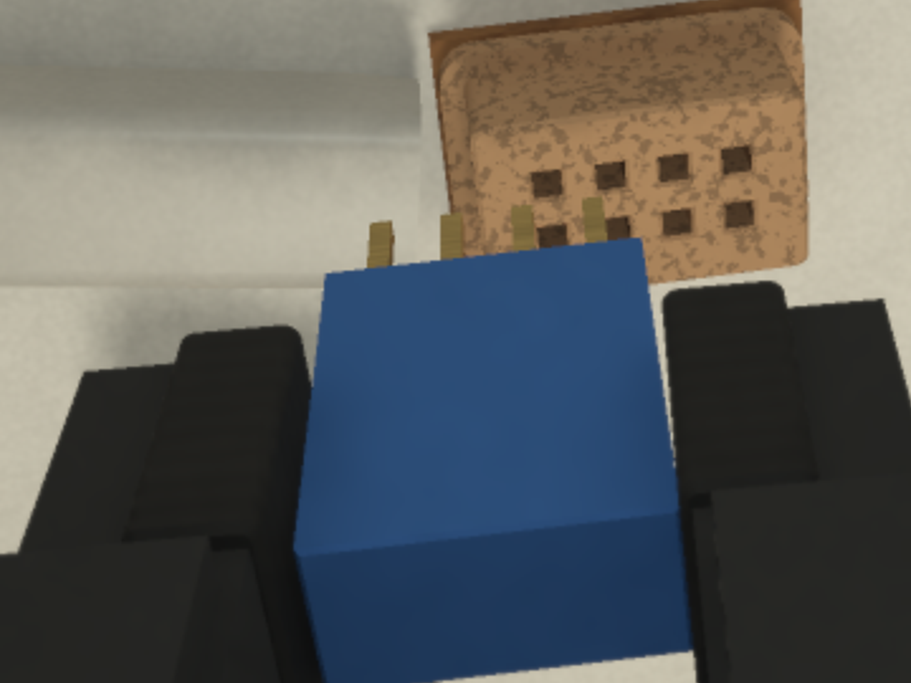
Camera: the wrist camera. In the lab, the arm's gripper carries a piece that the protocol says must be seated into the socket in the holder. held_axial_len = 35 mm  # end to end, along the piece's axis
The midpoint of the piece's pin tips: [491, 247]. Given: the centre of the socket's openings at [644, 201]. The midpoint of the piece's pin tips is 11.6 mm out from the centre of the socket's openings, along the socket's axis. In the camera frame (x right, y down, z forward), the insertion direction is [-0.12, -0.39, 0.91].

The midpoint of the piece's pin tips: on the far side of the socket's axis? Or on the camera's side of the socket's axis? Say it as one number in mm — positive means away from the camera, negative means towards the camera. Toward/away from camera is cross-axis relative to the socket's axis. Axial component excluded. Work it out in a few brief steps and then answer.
Tip at [491, 247], socket at [644, 201]
Gap along the axis ≈ 11.6 mm
Pushed straight in, it lands at [481, 168]
Its miss has a component of 65.8 px towards the camera
Scale that way ≈ 10.94 px/mm
Offset = 65.8 / 10.94 = 6.0 mm
So: -6.0

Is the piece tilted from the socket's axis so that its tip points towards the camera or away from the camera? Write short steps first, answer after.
If it were straight, the piece would be seen about 32° from end-on
It's seen about 35° from end-on
Its back end leans 35 - 32 = 3° away from the camera, so its tip points towards the camera
So: towards

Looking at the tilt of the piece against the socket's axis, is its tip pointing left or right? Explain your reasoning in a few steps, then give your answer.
Tip at [491, 247]
30 mm back along its center line: [498, 546]
If it were straight, that would be at [527, 523]
The difference has a component of 33.8 px left
At about 17.3 px/mm, that's 33.8 / 17.3 = 2.0 mm
Its back end leans asin(2.0 / 30) = 4° that way, so its tip points right
So: right

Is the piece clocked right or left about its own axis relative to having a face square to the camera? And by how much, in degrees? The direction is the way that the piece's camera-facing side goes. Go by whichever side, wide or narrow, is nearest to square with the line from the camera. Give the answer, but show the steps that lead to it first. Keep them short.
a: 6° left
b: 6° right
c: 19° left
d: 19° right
Across its tip, its midline runs from [377, 260] to [606, 234]
Square to the camera, that would run from [375, 250] to [607, 243]
So it's rolled about 6° left
So: a
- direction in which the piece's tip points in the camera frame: [-0.07, -0.44, 0.89]
